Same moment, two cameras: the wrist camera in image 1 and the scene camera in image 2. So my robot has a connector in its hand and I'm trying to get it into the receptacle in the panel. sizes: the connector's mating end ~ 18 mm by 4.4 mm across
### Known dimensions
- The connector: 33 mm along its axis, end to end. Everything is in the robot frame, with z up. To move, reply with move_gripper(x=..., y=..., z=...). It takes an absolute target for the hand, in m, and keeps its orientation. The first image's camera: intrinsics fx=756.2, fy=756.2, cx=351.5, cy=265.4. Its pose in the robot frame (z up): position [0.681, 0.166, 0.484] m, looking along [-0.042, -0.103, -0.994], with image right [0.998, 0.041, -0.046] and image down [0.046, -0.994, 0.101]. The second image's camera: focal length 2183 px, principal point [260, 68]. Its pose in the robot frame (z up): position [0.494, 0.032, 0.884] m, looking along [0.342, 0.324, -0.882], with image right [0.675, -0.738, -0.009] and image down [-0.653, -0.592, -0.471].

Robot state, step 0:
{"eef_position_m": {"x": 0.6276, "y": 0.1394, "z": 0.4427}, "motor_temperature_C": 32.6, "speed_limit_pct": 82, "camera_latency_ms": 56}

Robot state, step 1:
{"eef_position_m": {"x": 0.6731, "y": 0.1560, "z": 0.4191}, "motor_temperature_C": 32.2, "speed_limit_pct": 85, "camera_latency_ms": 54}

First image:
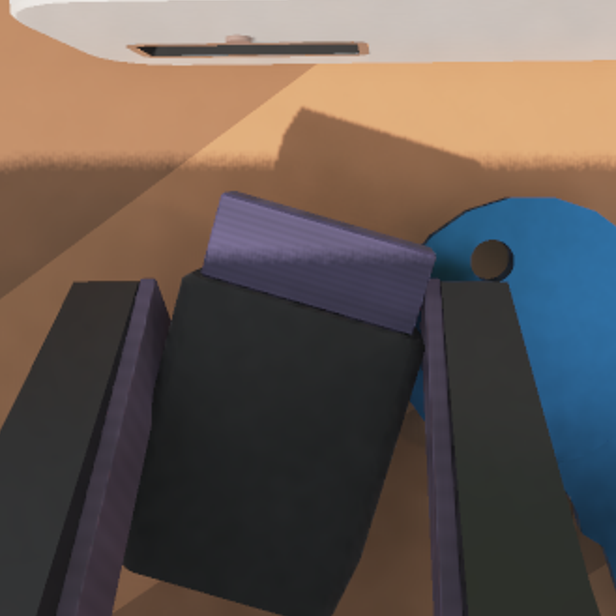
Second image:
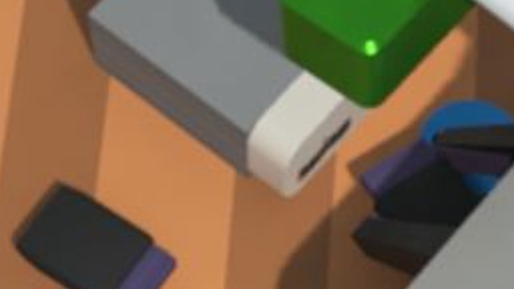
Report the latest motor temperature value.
32.2 C
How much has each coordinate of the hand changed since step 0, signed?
{"x": 0.0455, "y": 0.0166, "z": -0.0236}
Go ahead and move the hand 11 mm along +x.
move_gripper(x=0.6841, y=0.1560, z=0.4191)
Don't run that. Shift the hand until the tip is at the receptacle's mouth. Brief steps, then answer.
Now at {"x": 0.6731, "y": 0.1560, "z": 0.4191}
Move by {"x": -0.0076, "y": 0.0141, "z": -0.0028}
x: 0.6731 - 0.0076 = 0.6655
y: 0.1560 + 0.0141 = 0.1701
z: 0.4191 - 0.0028 = 0.4163
Final answer: move_gripper(x=0.6655, y=0.1701, z=0.4163)
